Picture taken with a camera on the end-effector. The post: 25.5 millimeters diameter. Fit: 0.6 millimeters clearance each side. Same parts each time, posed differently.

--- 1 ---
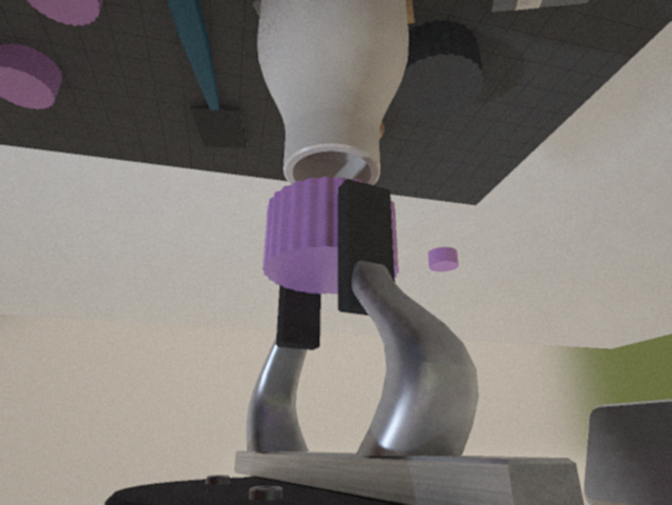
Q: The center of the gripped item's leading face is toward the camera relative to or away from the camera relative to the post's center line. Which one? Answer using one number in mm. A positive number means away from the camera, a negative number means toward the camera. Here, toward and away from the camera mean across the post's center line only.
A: 0
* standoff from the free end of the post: 11 mm

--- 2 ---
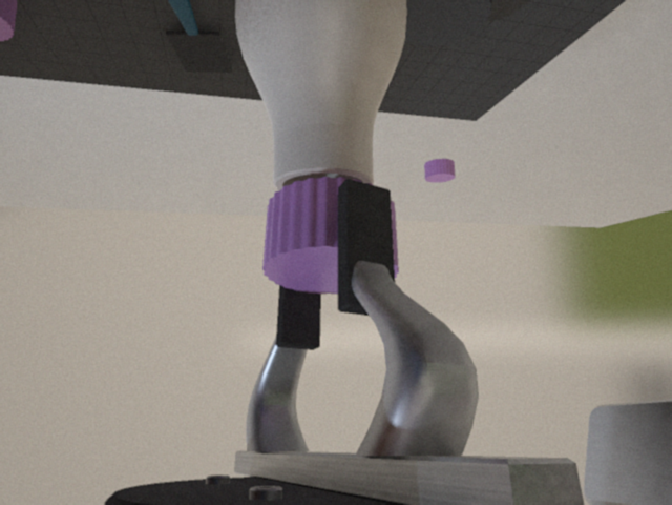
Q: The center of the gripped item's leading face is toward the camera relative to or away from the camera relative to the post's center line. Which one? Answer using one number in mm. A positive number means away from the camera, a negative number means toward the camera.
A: 1
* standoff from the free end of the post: 6 mm

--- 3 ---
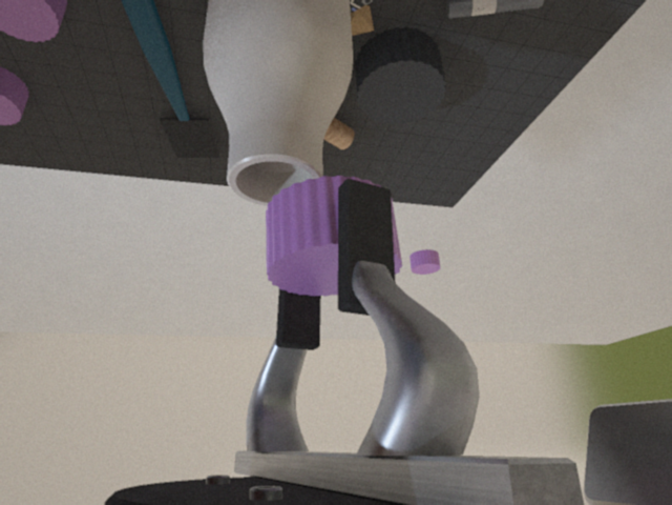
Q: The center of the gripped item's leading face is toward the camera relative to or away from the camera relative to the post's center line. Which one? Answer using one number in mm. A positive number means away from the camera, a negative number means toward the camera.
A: -3
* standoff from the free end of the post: 10 mm

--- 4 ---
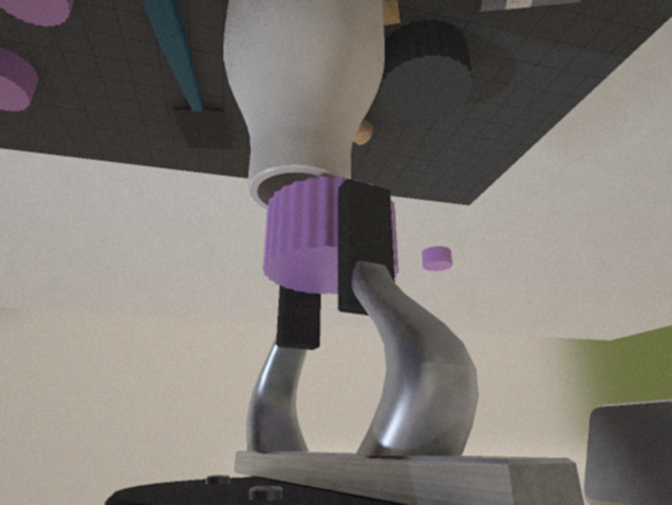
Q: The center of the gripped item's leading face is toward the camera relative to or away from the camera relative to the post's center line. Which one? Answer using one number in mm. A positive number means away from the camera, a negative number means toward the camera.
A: 3
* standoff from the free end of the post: 3 mm

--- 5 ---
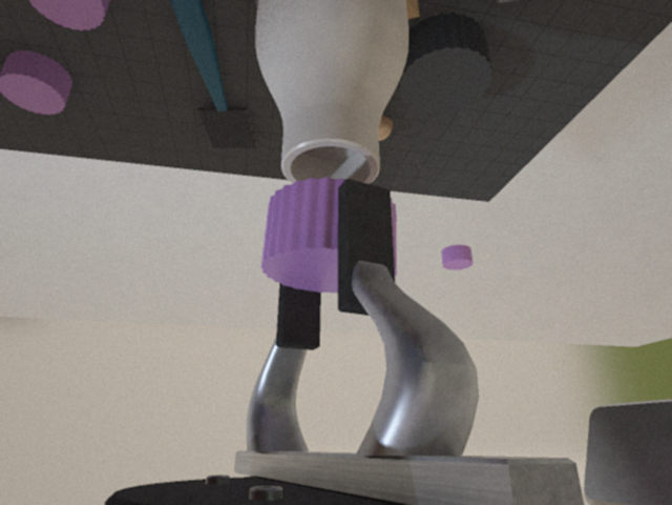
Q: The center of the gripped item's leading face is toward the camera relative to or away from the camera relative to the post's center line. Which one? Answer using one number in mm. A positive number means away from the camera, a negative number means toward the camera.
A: 2
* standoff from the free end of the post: 11 mm

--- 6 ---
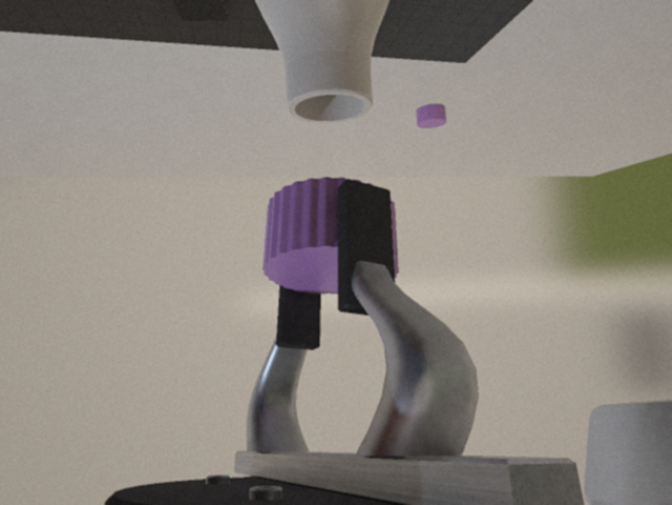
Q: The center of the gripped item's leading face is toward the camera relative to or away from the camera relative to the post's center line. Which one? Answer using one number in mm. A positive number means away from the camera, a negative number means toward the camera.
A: -16
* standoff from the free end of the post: 33 mm

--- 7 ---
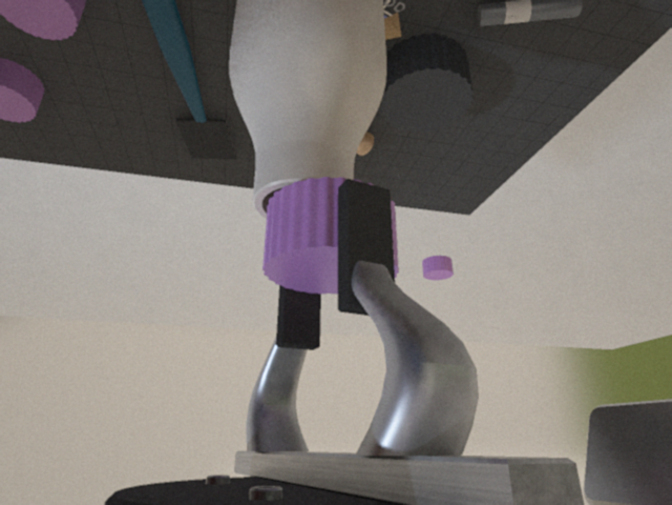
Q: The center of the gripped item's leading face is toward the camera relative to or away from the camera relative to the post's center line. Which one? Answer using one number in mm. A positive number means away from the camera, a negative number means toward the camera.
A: 0
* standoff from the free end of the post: 1 mm
